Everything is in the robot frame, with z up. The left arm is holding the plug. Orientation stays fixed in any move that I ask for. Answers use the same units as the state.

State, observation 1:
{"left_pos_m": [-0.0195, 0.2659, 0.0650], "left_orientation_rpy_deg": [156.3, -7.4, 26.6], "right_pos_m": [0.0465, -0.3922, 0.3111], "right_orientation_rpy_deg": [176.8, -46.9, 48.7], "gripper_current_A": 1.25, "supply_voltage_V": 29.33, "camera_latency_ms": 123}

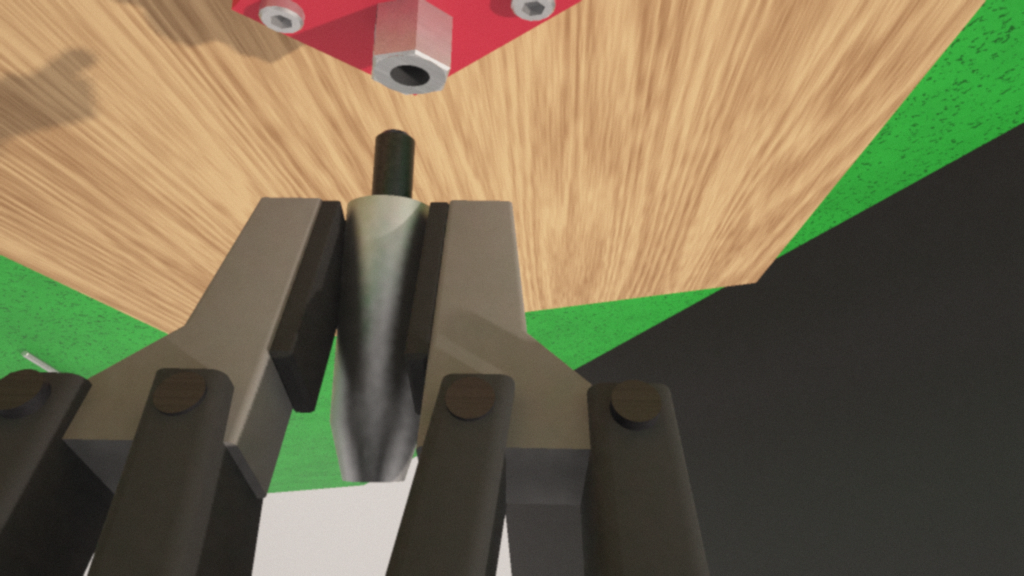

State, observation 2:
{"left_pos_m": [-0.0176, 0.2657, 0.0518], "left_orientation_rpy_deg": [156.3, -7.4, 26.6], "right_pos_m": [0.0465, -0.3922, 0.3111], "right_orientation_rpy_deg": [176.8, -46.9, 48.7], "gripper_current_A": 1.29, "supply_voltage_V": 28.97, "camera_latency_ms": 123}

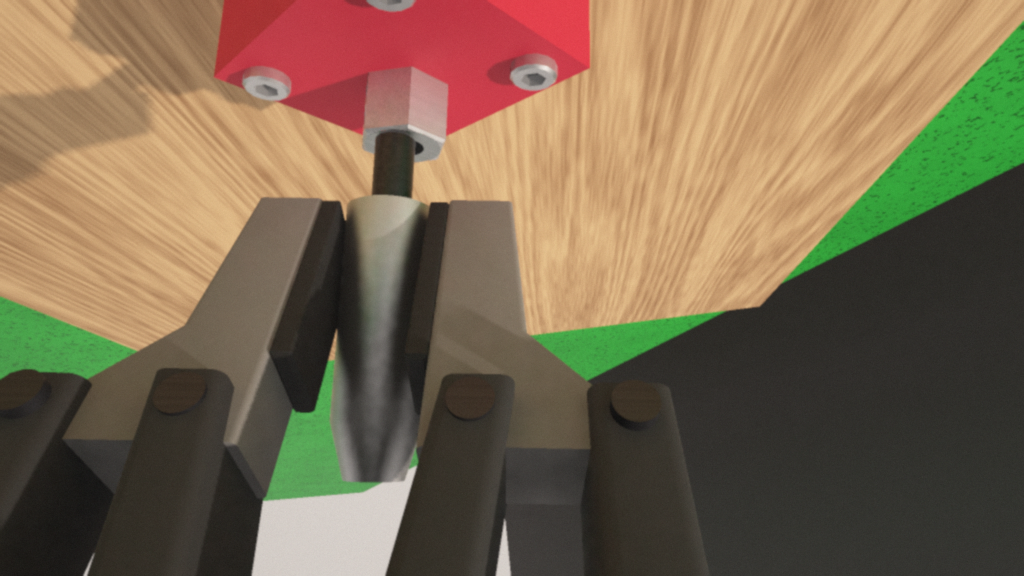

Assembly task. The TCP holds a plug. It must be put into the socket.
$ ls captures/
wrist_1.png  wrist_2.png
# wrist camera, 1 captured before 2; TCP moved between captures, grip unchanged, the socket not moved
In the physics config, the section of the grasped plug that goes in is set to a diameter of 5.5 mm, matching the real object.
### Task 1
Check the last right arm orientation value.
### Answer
[176.8, -46.9, 48.7]
